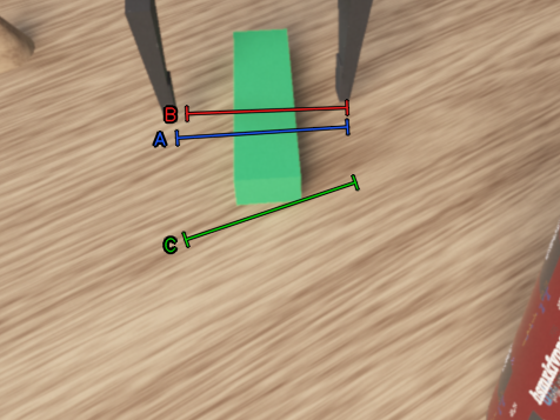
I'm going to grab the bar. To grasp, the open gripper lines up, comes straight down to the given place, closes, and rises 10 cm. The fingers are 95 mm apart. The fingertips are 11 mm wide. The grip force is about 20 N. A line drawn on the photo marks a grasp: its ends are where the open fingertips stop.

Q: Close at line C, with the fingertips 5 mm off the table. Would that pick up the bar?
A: No.
